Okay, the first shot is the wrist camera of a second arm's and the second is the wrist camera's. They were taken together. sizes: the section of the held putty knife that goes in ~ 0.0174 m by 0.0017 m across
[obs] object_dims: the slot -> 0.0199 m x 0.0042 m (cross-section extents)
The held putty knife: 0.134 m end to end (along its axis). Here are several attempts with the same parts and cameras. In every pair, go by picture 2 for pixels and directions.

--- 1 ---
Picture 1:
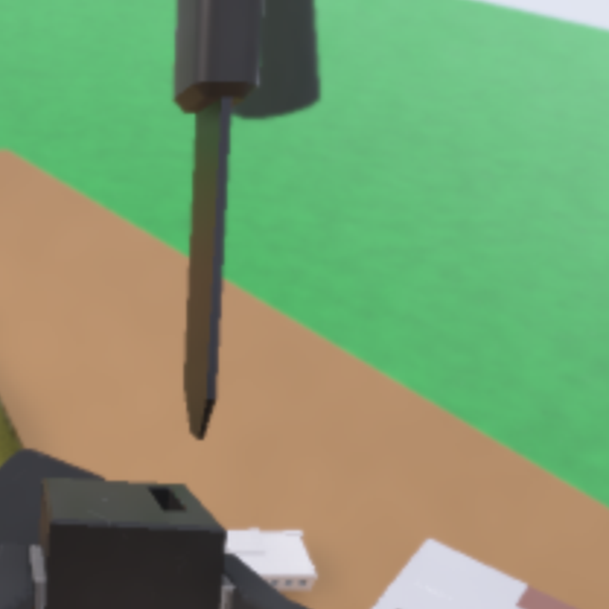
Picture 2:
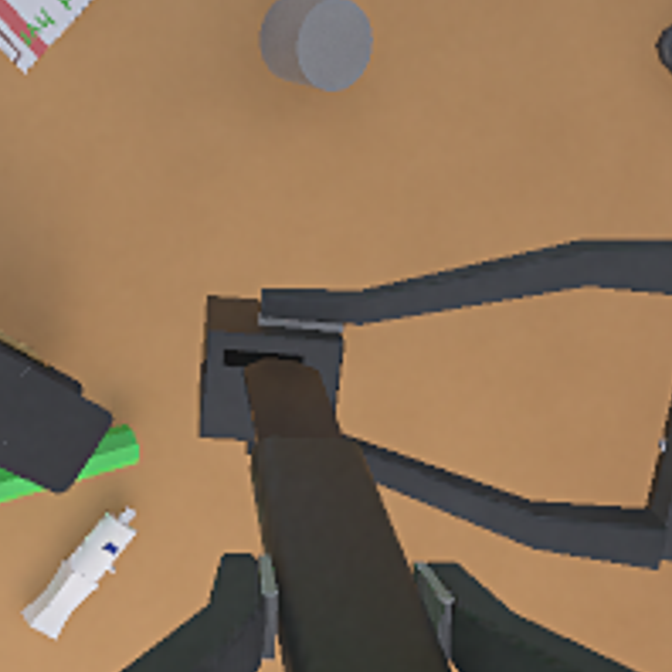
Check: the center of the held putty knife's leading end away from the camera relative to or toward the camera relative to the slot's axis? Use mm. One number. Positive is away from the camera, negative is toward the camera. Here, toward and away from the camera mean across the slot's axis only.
-3.1
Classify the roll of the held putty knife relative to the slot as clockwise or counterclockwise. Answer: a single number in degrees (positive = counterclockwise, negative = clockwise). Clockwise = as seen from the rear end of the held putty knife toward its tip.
2
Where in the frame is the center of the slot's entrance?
(263, 360)
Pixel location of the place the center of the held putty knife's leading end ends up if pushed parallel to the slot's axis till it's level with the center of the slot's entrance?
(274, 346)

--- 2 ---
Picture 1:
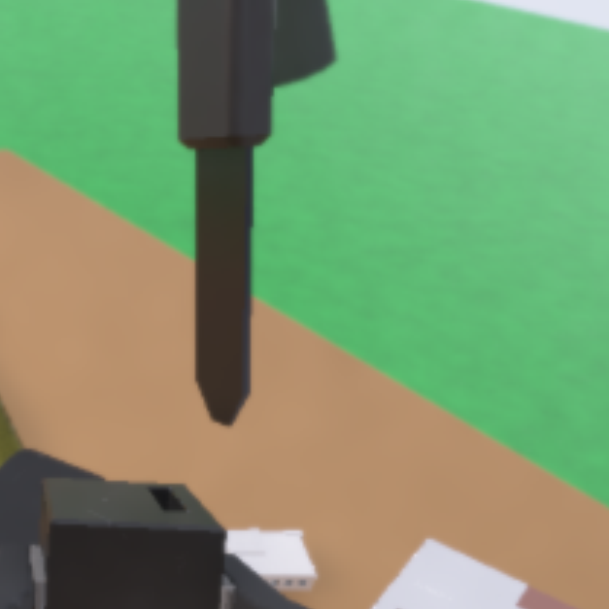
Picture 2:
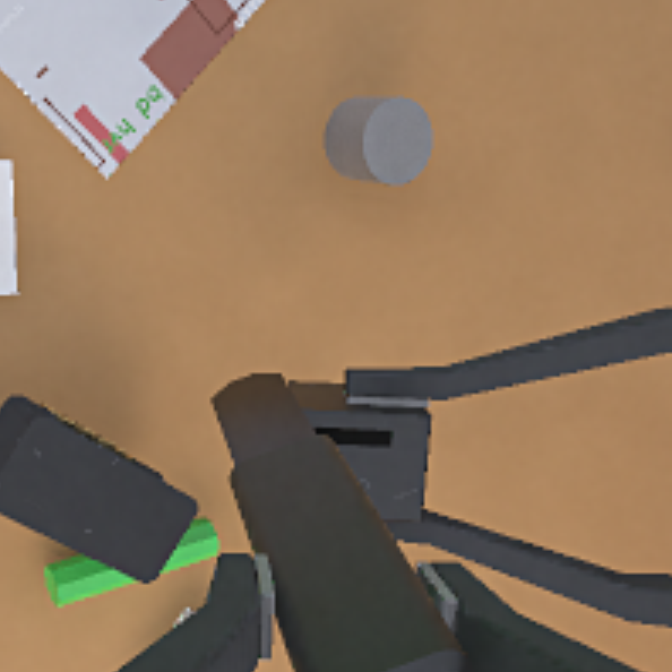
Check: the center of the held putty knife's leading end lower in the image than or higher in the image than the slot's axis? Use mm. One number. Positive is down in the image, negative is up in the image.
-17.3
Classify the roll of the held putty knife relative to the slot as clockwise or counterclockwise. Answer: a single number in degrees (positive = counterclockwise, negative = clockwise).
22
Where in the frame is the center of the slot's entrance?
(352, 437)
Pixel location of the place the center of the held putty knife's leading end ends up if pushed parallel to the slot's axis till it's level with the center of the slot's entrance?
(241, 371)

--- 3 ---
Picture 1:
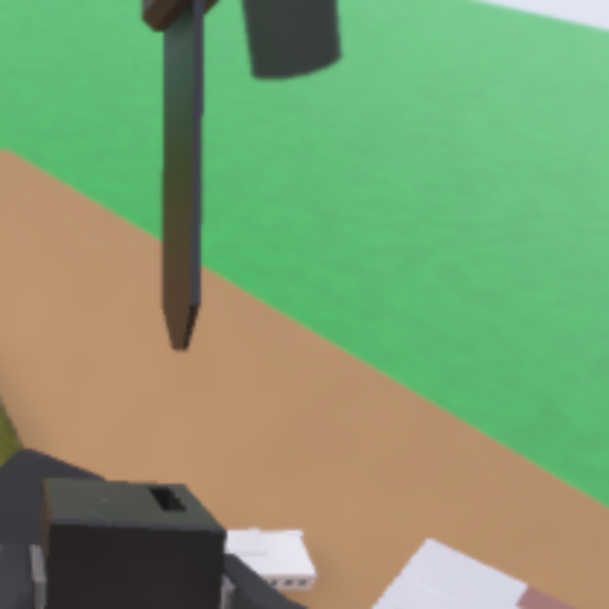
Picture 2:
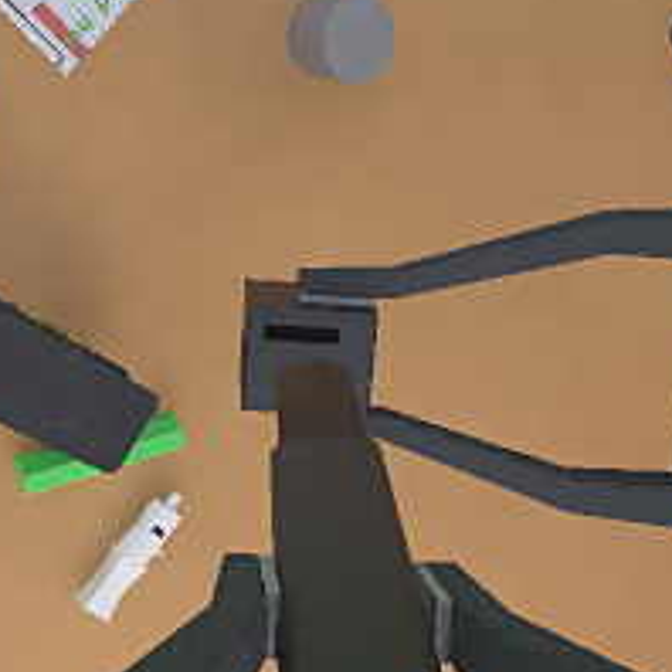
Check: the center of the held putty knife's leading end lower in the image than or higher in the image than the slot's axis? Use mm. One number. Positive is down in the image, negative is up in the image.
0.0
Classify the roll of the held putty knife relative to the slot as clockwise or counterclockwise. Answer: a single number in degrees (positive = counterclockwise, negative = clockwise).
7
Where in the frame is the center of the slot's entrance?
(301, 334)
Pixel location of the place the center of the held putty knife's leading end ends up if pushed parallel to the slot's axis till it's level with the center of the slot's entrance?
(302, 334)

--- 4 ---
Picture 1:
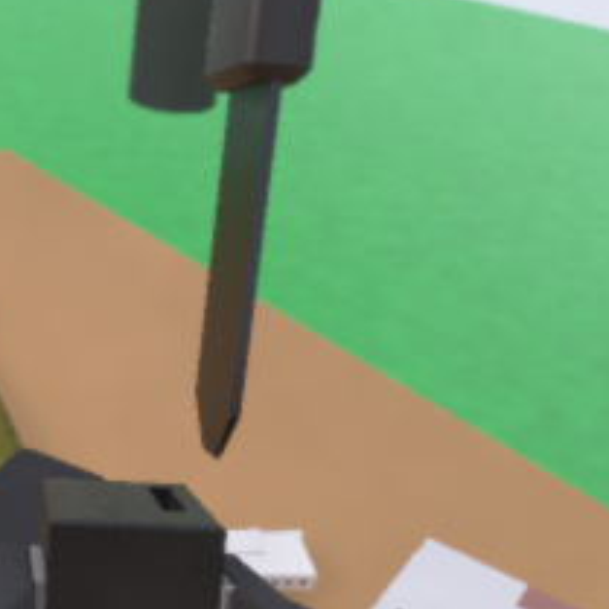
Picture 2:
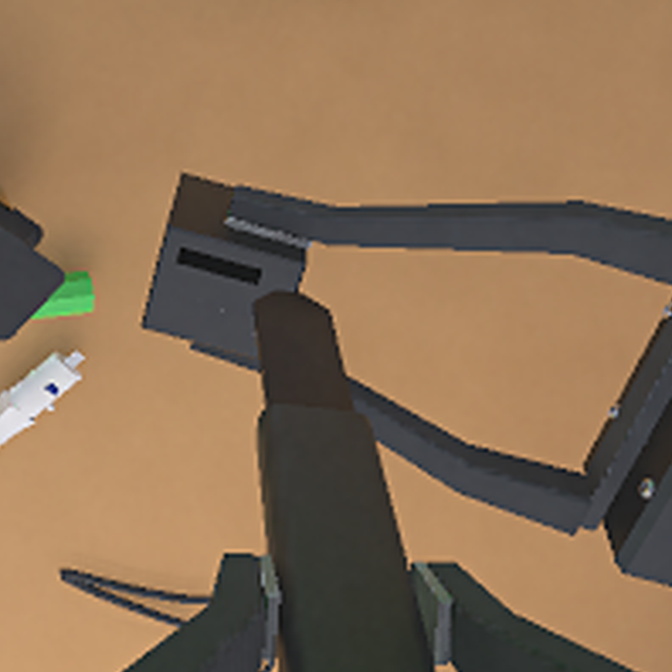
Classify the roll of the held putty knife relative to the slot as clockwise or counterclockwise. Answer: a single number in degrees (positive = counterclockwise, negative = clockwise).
7
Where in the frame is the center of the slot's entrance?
(219, 266)
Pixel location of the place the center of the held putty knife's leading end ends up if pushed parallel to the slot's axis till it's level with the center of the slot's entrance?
(289, 272)

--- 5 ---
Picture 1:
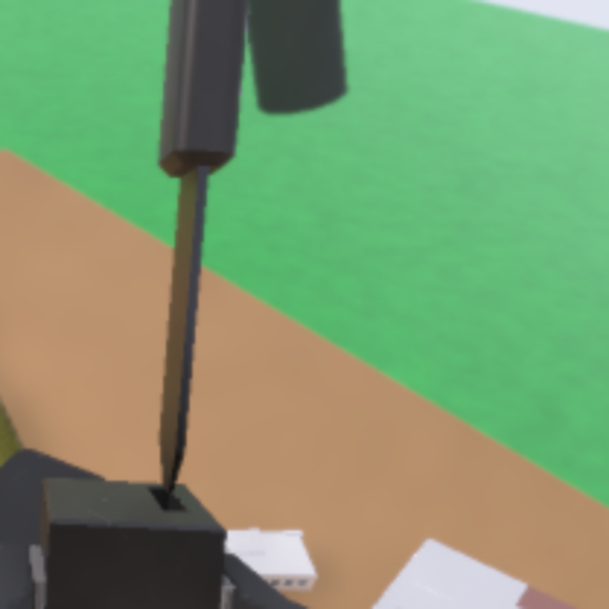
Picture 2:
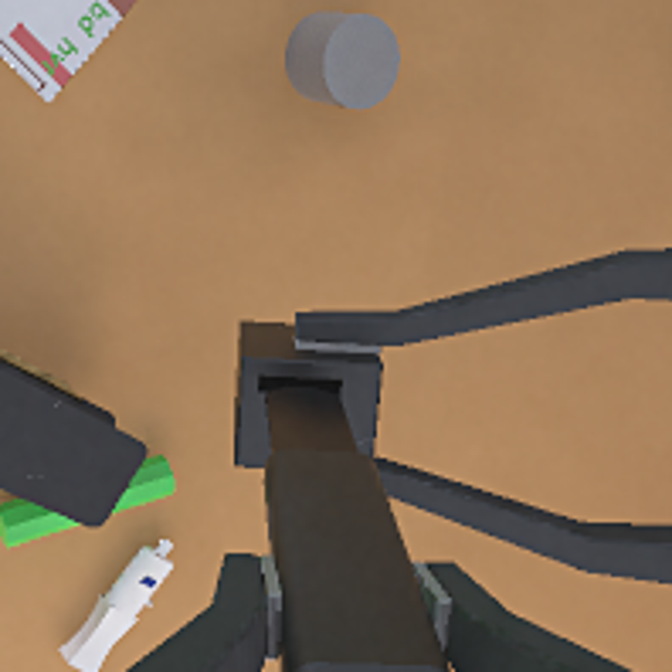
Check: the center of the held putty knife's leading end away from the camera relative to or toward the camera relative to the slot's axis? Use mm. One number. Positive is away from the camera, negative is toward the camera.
0.0
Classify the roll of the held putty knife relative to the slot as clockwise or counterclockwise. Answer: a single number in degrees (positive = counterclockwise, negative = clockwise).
0
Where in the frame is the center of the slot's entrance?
(299, 386)
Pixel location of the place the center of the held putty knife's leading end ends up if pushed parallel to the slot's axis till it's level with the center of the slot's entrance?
(299, 386)

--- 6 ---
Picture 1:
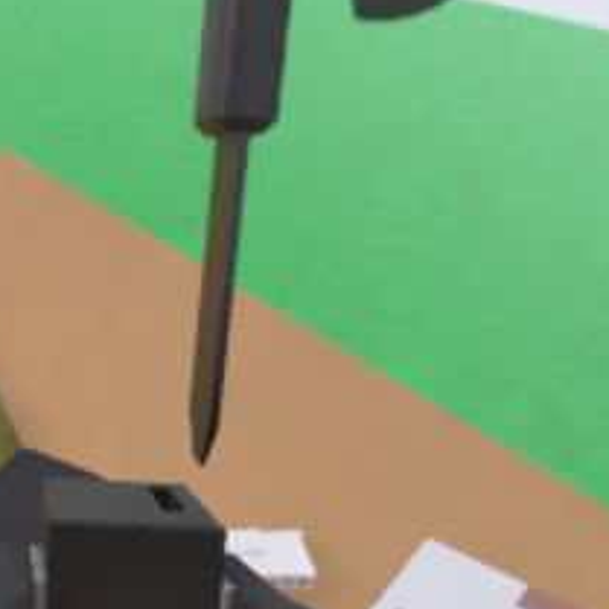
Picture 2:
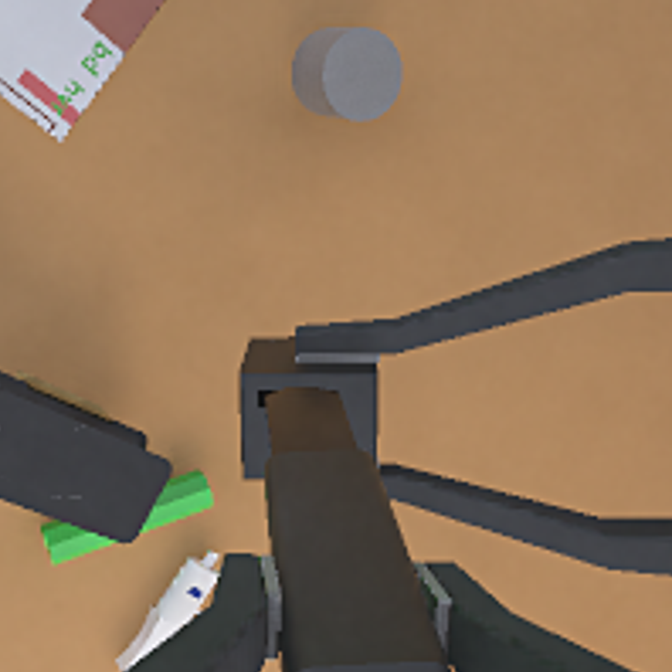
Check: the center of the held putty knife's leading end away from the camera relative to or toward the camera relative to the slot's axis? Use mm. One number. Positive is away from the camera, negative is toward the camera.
-5.0
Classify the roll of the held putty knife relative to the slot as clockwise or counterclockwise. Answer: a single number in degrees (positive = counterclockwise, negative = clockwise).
0
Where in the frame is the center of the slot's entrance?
(297, 398)
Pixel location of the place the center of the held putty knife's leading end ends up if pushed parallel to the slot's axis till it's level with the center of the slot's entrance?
(301, 379)
